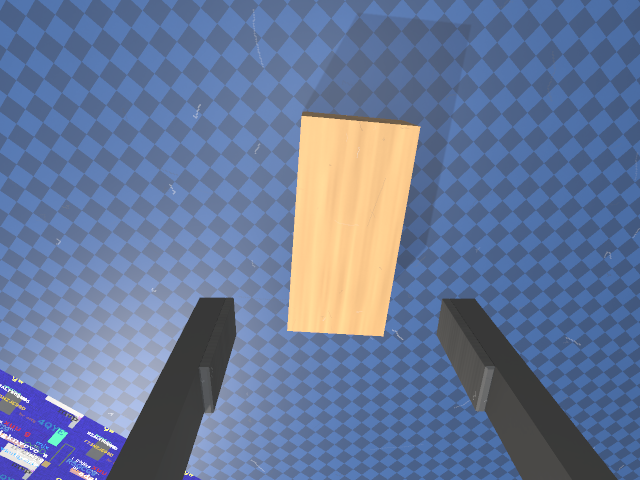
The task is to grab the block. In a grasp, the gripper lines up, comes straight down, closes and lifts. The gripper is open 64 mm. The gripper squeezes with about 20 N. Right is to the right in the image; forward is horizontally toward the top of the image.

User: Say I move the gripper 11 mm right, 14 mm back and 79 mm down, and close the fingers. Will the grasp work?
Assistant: No

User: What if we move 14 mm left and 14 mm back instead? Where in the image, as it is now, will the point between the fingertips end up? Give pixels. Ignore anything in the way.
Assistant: (294, 354)

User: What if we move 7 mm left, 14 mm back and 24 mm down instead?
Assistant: (315, 312)

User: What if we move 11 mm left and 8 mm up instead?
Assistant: (301, 332)

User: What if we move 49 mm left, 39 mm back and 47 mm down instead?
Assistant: (222, 334)

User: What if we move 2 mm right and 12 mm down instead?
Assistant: (340, 296)

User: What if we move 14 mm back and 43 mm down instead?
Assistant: (330, 288)

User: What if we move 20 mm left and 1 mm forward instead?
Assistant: (273, 313)

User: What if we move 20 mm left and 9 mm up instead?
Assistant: (272, 334)
